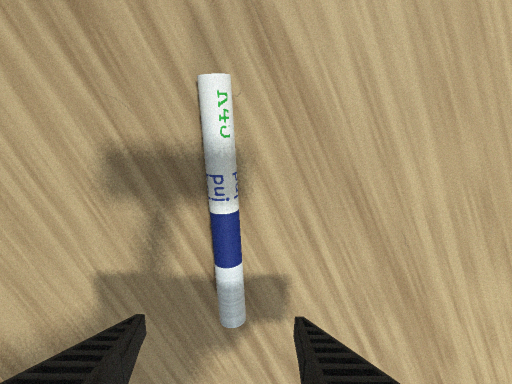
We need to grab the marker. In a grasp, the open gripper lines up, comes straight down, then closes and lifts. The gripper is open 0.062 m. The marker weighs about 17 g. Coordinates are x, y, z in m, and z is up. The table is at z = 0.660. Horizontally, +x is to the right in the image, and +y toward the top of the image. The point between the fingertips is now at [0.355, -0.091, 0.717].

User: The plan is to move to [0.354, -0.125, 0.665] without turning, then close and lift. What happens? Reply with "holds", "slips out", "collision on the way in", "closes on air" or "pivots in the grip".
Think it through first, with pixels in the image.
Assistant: Open fingertips: [177, 309] and [277, 310]
Their height above the table: 0.005 m
Way in: clear.
The fingers overlap it by 0.011 m from their tips.
Width at the pads: 0.016 m
Once gripped, the pads press on it head-on.
Weight: about 17 g
Center of mass: [224, 212], 0.067 m horizontally from the middle of where it's gripped
The pads can hold that.
Answer: holds

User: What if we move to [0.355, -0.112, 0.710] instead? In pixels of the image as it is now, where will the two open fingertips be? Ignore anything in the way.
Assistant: [156, 350] and [290, 351]

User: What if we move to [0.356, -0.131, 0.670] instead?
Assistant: [180, 322] and [281, 324]

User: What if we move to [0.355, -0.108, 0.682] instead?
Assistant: [171, 304] and [283, 306]

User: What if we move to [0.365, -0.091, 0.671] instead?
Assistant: [191, 265] and [299, 267]

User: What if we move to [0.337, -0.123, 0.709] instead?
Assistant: [119, 369] and [251, 370]

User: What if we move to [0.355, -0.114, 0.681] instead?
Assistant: [172, 311] and [283, 313]

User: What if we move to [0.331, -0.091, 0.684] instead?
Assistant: [121, 280] and [239, 282]

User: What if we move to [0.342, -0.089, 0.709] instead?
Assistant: [120, 308] and [261, 311]
